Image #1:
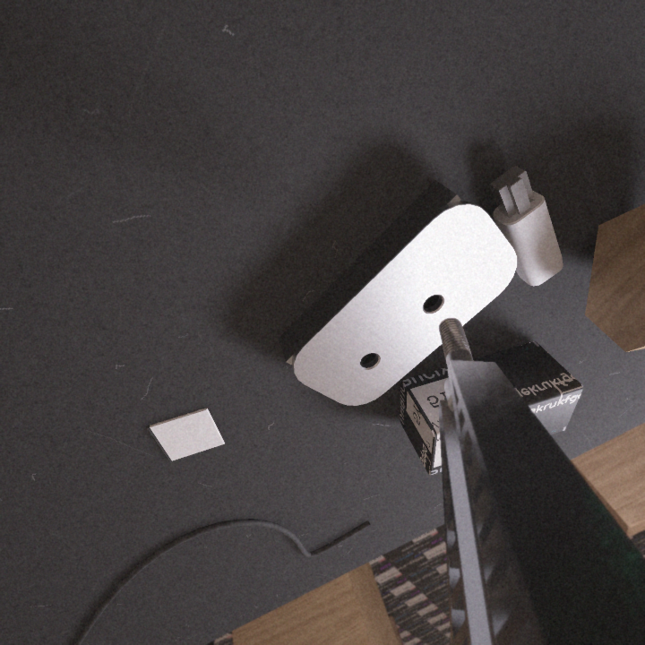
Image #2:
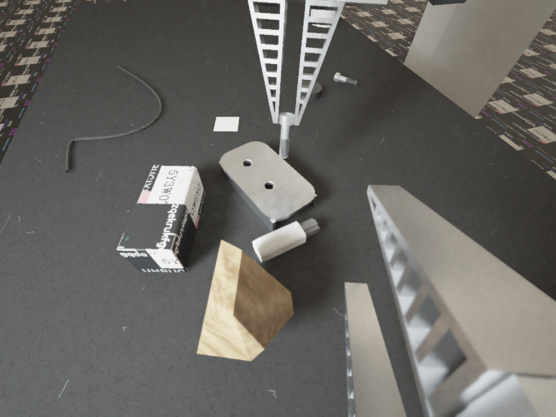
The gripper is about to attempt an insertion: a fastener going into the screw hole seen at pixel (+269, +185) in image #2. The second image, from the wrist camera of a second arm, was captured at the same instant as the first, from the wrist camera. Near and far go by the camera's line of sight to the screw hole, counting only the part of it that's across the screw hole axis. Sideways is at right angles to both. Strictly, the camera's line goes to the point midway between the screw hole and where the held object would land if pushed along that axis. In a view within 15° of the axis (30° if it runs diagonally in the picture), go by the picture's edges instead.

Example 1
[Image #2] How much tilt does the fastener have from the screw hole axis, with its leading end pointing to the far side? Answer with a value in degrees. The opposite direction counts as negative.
-20
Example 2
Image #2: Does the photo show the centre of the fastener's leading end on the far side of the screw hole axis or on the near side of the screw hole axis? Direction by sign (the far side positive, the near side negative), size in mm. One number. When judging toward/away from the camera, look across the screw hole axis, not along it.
8.7
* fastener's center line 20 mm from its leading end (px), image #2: (285, 133)
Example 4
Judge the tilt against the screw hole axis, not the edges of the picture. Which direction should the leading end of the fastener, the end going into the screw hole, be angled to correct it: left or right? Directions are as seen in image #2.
right
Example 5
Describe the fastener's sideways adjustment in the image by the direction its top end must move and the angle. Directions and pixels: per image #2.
Left, 3°
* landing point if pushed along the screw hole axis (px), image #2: (282, 178)
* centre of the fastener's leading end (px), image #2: (283, 156)
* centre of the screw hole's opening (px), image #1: (433, 304)
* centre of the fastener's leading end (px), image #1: (449, 326)
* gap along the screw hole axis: 26.8 mm
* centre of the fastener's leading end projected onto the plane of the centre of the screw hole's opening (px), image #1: (414, 285)
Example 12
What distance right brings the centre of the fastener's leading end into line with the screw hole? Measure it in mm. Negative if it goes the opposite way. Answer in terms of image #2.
-12.3
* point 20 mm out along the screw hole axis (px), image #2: (268, 169)
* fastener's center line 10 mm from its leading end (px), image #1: (455, 345)
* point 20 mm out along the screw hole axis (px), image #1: (459, 334)
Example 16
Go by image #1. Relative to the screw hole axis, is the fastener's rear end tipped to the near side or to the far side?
near side
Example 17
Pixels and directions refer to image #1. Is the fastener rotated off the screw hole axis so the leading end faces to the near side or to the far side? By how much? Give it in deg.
13° to the far side
